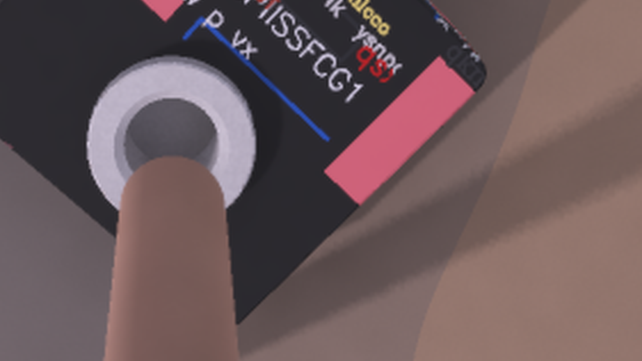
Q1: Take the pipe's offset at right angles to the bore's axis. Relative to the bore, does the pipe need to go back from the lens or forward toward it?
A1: Back from the lens, 4.6 mm.

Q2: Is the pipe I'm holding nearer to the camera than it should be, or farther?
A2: It's nearer than it should be.
